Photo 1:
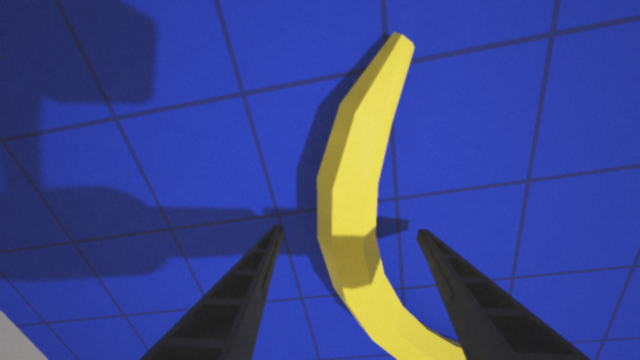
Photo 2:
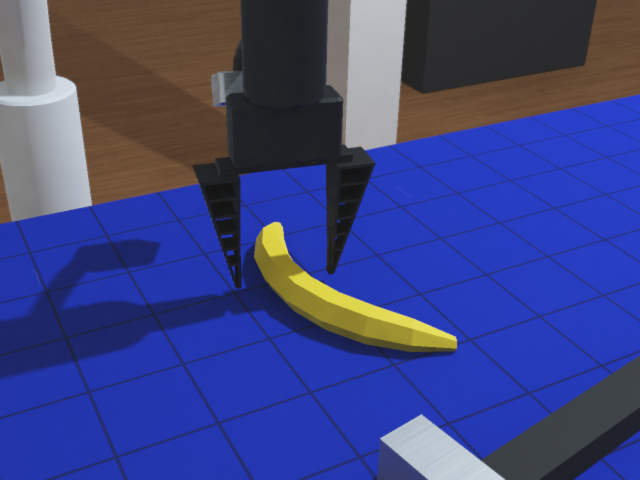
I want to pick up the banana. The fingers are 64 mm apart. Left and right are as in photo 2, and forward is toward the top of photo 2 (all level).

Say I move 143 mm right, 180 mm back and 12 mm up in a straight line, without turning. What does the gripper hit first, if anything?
The banana
